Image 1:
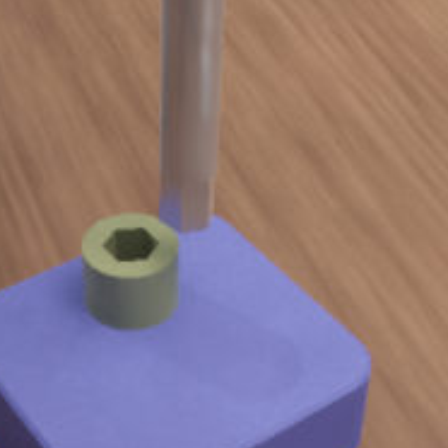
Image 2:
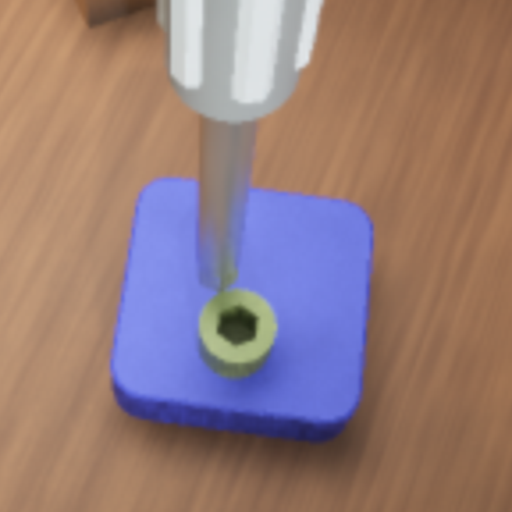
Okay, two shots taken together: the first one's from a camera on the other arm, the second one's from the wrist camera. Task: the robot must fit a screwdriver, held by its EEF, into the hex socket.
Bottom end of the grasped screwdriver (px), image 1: (186, 219)
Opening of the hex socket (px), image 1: (130, 244)
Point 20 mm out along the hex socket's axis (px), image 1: (127, 143)
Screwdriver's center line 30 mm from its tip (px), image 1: (191, 51)
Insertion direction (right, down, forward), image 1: [-0.03, 0.78, 0.63]
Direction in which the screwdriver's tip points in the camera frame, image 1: [-0.05, 0.79, 0.62]
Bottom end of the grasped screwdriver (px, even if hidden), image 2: (216, 273)
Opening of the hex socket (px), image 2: (237, 325)
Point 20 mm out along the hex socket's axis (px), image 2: (245, 291)
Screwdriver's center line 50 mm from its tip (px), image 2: (225, 165)
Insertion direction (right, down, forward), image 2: [-0.04, 0.41, 0.91]
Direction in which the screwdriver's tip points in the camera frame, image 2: [-0.02, 0.41, 0.91]
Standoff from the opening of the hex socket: 7.8 mm
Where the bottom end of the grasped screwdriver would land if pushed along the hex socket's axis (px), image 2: (214, 286)
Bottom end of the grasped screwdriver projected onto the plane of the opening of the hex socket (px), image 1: (186, 257)

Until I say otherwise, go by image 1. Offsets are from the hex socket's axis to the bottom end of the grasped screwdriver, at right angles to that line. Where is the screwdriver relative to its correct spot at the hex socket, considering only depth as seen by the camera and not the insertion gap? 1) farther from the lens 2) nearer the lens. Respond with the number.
2

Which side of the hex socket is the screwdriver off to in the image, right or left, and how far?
Right, 8.9 mm

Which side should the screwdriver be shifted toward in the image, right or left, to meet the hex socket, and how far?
Left, 8.9 mm

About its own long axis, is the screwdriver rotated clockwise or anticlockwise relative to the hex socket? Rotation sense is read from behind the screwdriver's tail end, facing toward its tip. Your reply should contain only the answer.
Anticlockwise

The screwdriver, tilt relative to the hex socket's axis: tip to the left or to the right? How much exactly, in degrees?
Left, 1°
